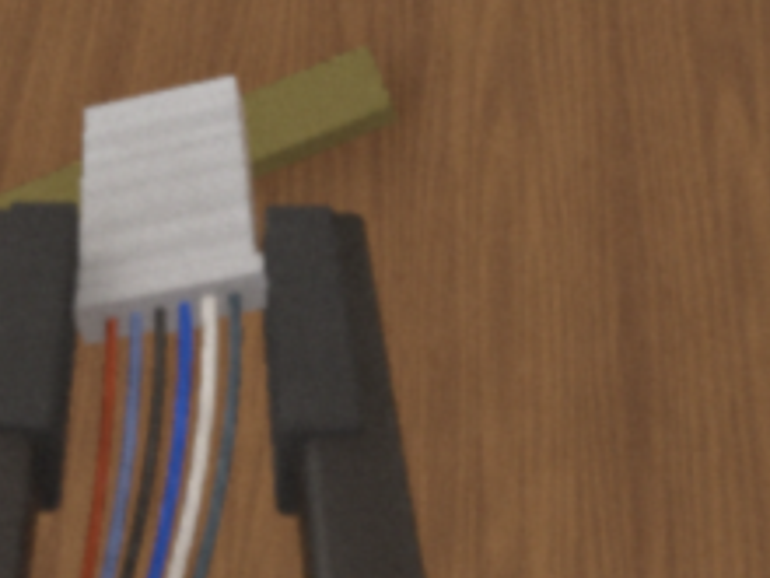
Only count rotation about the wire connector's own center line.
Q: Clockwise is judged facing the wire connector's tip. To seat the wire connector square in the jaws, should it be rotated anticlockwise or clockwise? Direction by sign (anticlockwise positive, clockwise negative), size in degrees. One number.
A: 15

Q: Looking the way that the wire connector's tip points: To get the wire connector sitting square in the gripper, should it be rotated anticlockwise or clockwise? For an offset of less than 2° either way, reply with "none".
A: clockwise

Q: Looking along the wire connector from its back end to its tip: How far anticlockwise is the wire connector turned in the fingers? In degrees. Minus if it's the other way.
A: 15
